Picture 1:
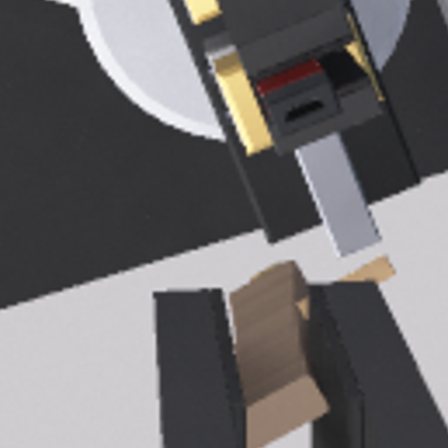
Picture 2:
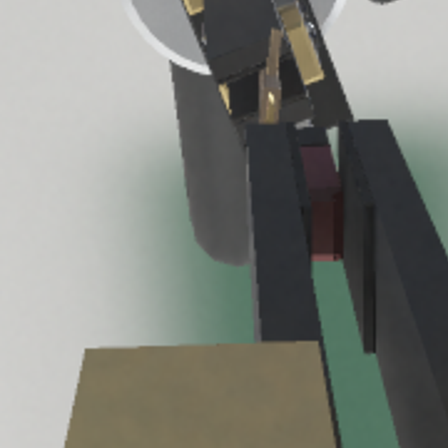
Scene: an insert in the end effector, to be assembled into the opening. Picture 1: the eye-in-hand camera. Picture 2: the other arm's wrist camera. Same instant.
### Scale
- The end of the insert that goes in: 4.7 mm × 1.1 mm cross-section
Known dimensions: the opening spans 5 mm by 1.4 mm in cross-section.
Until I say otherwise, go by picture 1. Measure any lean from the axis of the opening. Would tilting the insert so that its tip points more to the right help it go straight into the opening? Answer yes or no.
no
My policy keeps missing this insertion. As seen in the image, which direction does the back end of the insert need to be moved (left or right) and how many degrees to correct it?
Right, 3 degrees
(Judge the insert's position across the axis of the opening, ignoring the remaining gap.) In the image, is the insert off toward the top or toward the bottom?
Bottom
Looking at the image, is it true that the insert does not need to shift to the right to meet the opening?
No
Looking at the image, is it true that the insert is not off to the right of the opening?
Yes
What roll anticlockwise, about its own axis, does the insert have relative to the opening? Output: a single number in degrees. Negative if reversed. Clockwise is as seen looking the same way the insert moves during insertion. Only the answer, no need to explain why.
8
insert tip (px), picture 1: x=267, y=274
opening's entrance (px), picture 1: x=304, y=109
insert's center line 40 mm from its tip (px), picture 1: x=277, y=409
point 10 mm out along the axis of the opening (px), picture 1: x=312, y=123
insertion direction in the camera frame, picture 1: [-0.02, -0.24, 0.97]
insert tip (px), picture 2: x=270, y=115
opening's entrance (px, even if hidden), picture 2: x=307, y=159
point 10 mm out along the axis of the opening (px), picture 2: x=302, y=135
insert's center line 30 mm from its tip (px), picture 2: x=269, y=78
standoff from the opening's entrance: 55 mm
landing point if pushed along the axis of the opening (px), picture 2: x=287, y=235
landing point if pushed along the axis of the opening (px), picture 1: x=235, y=160
